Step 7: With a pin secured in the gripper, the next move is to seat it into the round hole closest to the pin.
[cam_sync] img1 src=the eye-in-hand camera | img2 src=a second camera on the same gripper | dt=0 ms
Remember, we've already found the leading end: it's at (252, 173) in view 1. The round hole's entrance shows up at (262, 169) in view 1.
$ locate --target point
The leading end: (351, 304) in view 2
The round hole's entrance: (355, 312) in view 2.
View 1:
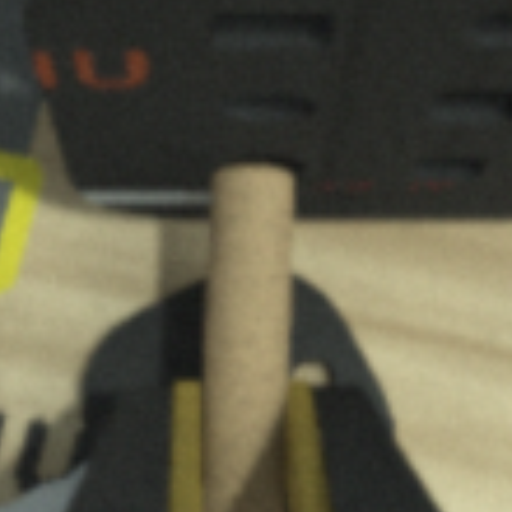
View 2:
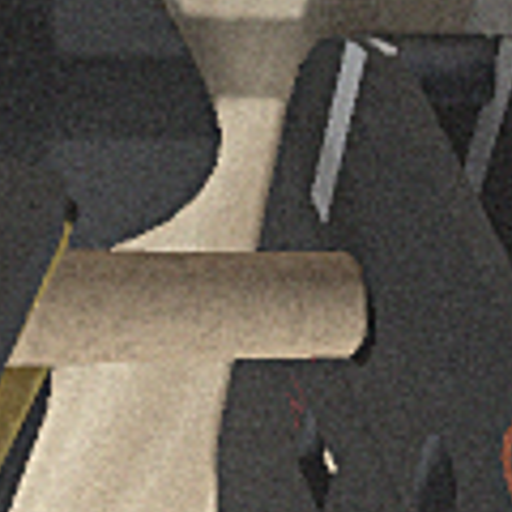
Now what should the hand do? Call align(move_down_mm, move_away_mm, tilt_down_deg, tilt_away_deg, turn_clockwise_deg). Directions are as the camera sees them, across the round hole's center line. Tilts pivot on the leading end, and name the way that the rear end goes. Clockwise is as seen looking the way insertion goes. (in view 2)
align(0.6, 0.6, 4, -1, 0)
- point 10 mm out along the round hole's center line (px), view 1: (263, 284)
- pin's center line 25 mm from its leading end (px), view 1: (242, 472)
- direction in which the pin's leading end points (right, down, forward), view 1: [0.04, -0.97, 0.25]
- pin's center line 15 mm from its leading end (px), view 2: (110, 306)
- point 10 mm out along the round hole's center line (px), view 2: (201, 326)
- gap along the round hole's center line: 0.4 mm
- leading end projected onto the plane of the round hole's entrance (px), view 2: (357, 303)
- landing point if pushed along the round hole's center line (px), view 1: (252, 169)
